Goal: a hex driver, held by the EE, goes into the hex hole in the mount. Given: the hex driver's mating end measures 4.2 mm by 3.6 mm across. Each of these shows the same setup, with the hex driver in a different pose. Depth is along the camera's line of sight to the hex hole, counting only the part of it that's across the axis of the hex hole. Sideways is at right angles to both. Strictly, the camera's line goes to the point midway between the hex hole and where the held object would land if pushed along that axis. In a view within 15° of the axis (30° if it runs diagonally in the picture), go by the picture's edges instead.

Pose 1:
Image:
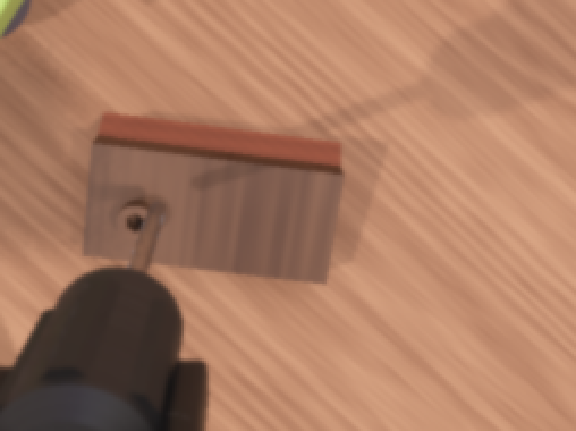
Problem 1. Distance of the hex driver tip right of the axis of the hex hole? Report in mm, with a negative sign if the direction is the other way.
4
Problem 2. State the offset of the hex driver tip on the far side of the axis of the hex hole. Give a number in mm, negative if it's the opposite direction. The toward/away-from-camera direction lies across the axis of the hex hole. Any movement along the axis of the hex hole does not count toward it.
-8
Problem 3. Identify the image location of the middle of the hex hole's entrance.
[135, 223]
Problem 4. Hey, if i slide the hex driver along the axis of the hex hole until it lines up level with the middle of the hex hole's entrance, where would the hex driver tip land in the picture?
[160, 200]

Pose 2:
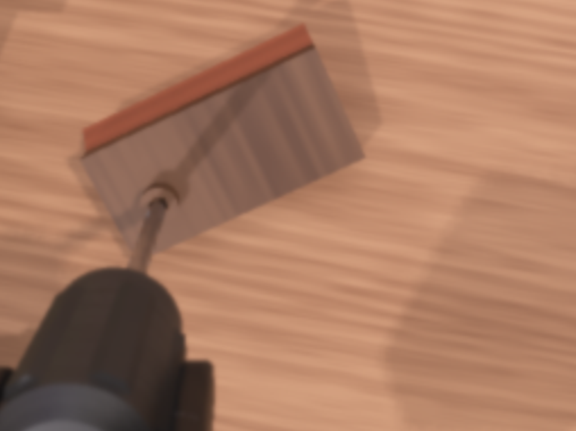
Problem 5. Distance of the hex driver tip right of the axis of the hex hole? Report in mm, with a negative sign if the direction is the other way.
0
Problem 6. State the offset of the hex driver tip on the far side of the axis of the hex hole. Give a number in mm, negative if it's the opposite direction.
0
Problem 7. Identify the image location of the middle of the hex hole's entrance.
[158, 206]
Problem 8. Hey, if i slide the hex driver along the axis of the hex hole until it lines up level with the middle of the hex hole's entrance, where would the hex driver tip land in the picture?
[158, 206]

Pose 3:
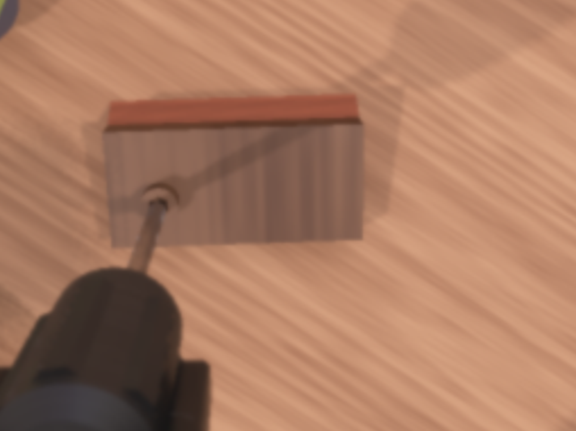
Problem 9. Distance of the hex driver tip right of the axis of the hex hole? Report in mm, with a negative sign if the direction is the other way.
0
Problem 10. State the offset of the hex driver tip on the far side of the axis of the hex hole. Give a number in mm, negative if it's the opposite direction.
0
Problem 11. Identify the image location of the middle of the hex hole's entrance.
[158, 206]
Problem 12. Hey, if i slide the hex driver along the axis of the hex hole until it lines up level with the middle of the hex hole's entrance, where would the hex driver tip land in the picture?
[158, 206]

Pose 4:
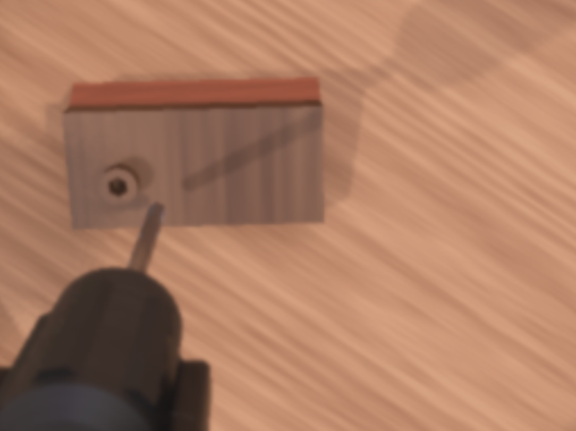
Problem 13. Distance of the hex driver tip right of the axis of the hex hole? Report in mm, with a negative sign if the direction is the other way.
11
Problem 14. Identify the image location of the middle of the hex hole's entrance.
[117, 187]
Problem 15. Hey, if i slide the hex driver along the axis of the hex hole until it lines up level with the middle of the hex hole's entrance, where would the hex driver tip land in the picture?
[159, 204]

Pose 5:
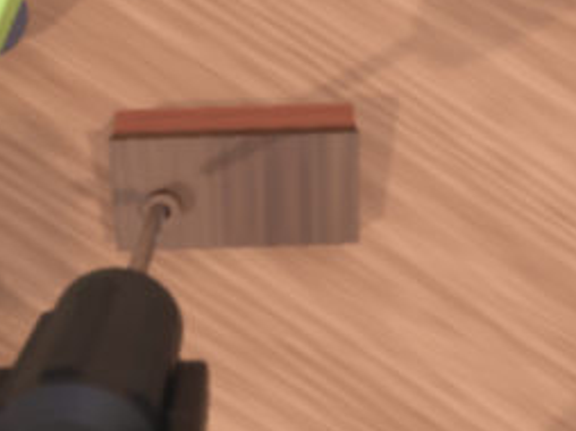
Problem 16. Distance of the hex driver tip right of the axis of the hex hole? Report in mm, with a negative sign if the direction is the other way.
-1
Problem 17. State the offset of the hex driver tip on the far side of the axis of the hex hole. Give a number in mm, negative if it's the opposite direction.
-4
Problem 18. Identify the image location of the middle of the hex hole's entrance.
[162, 211]
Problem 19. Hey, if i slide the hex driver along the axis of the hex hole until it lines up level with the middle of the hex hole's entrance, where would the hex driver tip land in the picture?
[162, 197]

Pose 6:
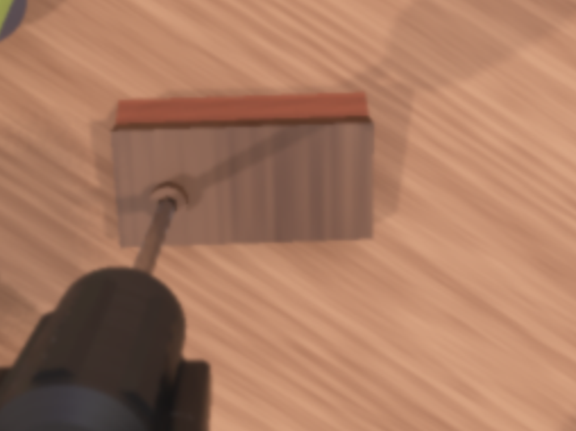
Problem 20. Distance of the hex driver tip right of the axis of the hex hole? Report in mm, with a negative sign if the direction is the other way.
0
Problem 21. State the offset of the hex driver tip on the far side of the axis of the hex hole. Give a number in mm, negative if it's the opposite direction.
0
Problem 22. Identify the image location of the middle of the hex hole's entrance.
[167, 205]
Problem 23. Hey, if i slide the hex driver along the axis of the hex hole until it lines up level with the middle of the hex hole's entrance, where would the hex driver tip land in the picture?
[167, 206]

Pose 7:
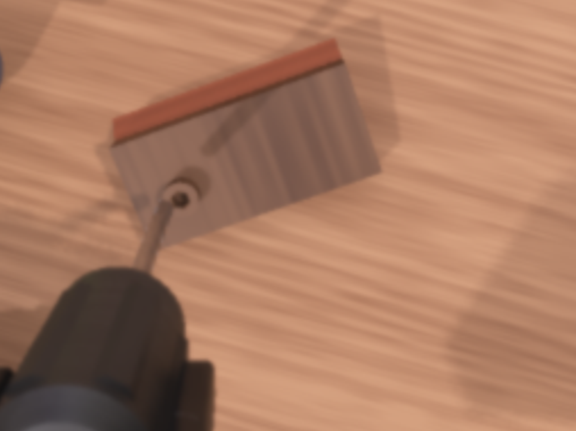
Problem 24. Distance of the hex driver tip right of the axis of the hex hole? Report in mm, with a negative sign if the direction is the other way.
-3
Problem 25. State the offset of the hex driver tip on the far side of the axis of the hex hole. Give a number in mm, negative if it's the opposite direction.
-1
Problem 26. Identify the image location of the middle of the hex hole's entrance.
[180, 200]
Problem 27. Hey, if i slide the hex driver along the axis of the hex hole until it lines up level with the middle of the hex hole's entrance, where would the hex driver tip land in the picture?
[170, 193]

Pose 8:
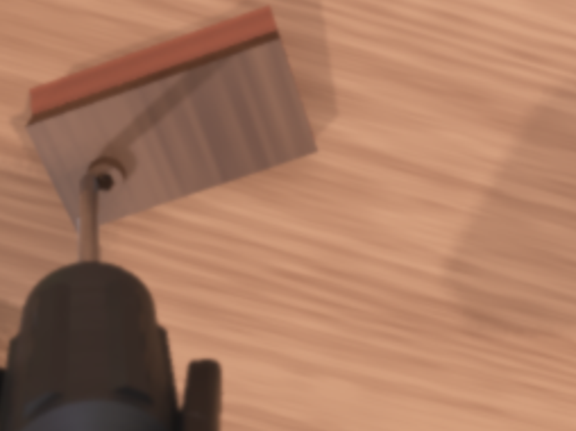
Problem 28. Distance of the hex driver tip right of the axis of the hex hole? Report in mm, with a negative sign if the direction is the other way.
-3
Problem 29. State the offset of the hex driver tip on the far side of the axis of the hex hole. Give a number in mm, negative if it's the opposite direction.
0
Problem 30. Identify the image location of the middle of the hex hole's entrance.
[104, 182]
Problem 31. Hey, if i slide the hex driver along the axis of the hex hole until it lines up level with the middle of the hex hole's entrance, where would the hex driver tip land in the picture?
[89, 178]
